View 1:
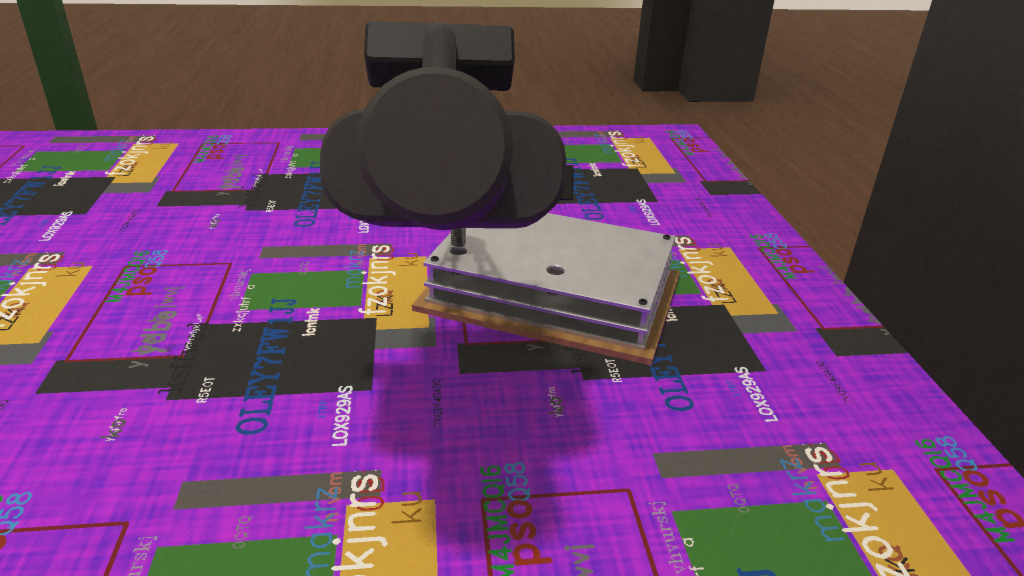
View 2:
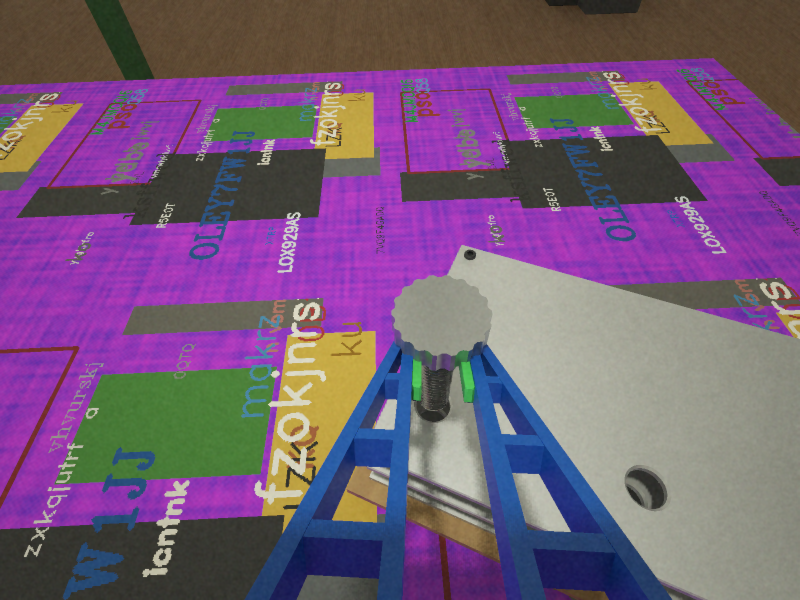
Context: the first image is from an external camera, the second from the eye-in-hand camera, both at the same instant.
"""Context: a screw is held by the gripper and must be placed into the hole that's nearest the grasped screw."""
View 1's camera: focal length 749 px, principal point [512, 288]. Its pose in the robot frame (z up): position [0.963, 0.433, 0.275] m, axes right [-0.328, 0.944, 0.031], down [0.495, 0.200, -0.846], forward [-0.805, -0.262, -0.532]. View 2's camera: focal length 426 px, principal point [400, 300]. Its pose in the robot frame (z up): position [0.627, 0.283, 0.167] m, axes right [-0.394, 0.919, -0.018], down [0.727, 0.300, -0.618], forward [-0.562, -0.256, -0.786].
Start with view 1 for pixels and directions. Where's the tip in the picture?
[458, 244]
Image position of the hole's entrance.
[458, 250]
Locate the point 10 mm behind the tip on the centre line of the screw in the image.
[458, 230]
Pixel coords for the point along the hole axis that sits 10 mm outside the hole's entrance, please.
[458, 236]
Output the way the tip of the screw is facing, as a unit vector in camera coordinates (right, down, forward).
[-0.03, 0.85, 0.53]
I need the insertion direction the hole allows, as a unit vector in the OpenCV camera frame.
[-0.03, 0.85, 0.53]
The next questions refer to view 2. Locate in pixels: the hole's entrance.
[433, 404]
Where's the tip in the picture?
[433, 397]
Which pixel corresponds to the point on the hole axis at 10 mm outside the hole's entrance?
[434, 390]
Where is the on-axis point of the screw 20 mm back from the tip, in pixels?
[436, 366]
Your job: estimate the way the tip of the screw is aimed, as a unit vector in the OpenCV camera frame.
[0.02, 0.62, 0.79]
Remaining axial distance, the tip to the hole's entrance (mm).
4 mm
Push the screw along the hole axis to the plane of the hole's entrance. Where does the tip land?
[432, 402]
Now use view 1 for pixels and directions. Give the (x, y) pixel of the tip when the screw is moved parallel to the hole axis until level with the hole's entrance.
[458, 249]
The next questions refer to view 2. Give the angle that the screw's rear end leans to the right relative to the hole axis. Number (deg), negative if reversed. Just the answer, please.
0
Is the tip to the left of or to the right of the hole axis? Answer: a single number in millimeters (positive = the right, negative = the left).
0
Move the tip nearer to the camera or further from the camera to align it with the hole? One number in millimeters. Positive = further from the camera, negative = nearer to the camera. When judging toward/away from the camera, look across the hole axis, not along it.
-1
